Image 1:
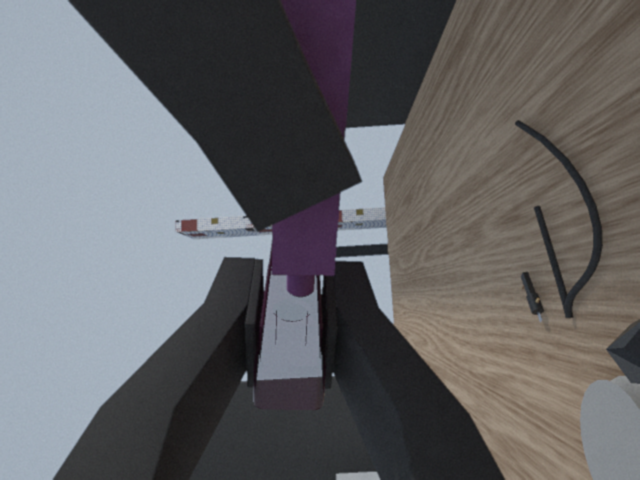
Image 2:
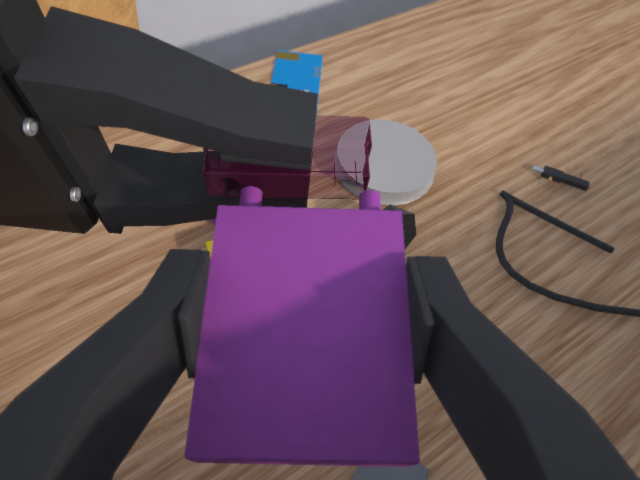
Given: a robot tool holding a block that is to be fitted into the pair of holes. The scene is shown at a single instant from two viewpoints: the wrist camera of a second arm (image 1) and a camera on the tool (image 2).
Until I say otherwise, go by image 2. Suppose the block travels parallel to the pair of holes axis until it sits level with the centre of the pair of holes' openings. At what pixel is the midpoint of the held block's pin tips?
x=310, y=189
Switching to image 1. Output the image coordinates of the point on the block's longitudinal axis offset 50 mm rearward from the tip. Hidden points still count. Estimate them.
x=305, y=58
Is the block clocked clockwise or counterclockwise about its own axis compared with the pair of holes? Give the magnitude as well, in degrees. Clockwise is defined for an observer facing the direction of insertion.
counterclockwise, 2 degrees
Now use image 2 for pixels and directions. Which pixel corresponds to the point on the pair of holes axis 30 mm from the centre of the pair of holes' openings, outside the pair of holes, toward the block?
x=286, y=275
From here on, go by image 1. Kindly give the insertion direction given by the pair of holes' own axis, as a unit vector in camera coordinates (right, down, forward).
[-0.05, 0.90, 0.44]
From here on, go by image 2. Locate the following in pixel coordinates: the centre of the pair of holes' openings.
x=287, y=187
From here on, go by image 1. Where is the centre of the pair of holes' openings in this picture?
x=293, y=269
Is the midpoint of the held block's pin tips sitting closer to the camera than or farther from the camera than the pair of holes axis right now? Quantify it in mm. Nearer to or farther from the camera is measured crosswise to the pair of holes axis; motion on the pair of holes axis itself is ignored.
farther, 7.3 mm
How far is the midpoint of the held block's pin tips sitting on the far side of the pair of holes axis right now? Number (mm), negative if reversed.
+7.3
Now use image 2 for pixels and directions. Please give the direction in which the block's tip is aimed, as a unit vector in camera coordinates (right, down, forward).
[0.02, -0.88, 0.47]
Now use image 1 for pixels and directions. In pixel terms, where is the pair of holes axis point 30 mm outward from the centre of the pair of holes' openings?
x=297, y=156
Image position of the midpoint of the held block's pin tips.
x=298, y=252
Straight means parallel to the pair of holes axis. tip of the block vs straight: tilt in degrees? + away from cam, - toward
+2°
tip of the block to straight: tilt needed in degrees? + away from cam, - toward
-2°
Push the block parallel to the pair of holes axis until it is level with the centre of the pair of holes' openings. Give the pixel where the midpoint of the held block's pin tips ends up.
x=298, y=256
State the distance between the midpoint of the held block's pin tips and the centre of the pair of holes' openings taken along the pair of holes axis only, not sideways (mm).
1.2 mm
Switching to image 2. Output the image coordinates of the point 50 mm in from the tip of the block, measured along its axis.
x=306, y=350
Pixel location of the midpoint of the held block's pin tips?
x=310, y=192
